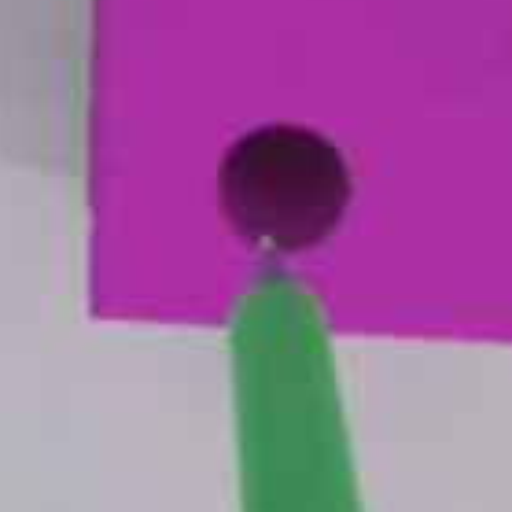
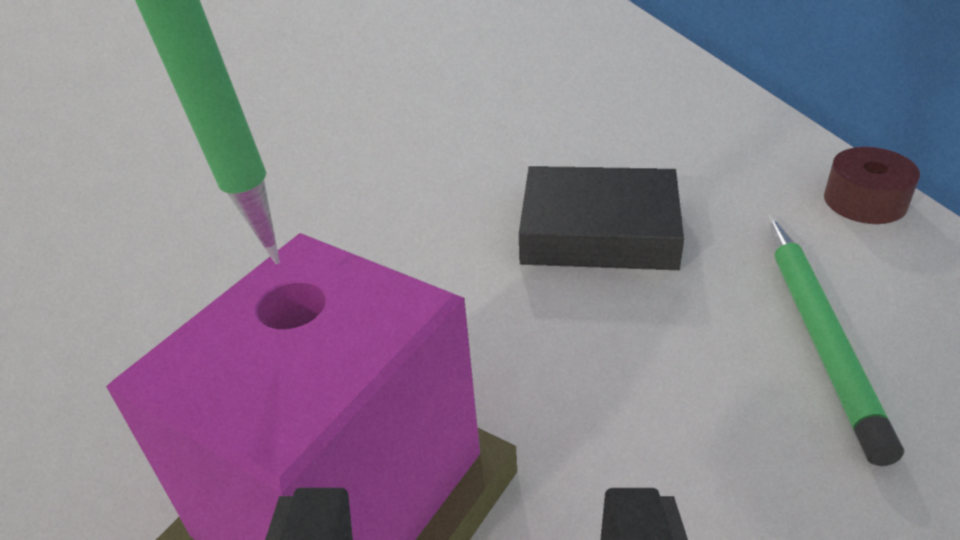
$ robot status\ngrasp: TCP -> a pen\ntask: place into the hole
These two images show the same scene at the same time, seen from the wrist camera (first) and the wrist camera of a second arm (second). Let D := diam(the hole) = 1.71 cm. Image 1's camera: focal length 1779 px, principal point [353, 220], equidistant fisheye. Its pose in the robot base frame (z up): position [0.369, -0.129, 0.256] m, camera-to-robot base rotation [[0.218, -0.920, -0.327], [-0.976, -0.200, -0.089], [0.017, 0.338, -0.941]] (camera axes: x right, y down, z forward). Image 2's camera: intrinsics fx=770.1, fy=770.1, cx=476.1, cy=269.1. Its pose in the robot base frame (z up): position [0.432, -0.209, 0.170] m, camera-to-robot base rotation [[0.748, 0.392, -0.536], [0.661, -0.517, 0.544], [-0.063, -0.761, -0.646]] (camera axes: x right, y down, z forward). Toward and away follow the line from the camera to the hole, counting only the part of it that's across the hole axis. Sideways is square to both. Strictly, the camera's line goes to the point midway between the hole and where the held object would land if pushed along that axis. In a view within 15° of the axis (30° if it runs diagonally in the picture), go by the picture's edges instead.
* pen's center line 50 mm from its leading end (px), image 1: [291, 433]

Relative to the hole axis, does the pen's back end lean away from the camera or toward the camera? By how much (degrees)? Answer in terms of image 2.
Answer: toward, 2 degrees

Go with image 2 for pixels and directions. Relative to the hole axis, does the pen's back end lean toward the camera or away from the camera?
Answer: toward
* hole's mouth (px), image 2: [291, 304]
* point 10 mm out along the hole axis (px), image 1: [280, 215]
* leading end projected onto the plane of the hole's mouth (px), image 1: [268, 208]
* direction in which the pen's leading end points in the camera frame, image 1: [-0.09, -0.37, 0.93]
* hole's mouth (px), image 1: [282, 189]

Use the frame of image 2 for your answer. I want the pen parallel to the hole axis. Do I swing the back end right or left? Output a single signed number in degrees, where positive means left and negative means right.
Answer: -5

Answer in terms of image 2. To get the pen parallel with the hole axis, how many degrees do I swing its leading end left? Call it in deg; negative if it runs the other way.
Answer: 5
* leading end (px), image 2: [277, 262]
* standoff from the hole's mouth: 11 mm
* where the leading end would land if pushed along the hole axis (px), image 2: [287, 296]

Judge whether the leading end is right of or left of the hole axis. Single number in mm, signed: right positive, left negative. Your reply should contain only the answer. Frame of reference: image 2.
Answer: 0

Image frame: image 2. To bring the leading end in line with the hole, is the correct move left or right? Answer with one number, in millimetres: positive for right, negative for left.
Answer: 0
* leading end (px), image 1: [265, 239]
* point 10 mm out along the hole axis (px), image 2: [282, 273]
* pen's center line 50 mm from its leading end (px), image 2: [201, 80]
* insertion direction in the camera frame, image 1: [-0.02, -0.34, 0.94]

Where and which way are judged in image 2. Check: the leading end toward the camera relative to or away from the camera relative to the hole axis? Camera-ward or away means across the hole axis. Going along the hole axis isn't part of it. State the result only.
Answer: away

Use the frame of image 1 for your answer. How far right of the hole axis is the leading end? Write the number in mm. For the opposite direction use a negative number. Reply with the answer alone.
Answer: -2

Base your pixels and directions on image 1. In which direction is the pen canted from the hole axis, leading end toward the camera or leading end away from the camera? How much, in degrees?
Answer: toward, 1 degree
